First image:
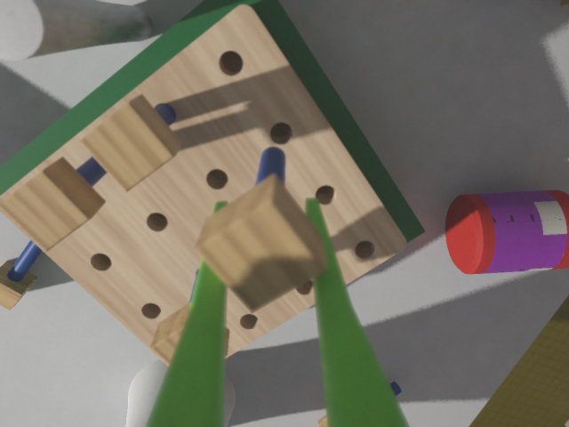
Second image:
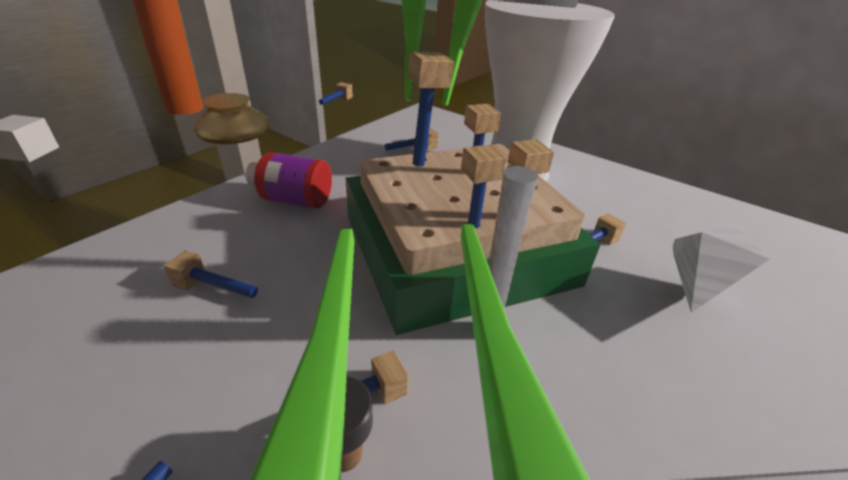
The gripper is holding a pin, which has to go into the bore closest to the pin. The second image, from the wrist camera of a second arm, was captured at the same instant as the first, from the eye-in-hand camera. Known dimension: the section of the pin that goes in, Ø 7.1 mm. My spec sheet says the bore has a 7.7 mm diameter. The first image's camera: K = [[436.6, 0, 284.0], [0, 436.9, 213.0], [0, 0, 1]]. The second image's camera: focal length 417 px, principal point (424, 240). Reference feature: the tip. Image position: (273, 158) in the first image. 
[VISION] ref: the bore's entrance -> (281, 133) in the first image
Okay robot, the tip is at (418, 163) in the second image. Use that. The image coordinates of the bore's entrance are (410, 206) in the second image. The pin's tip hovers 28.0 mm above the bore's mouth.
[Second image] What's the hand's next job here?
Swing the pin's back end 4.0° left, pivoting on its tip. Shift the pin 3.6 mm left. Then push it straight in.
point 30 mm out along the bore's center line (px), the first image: (286, 157)
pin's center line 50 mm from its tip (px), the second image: (430, 68)
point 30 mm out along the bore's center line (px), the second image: (412, 159)
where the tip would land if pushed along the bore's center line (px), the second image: (416, 206)
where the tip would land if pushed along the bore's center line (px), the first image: (271, 135)
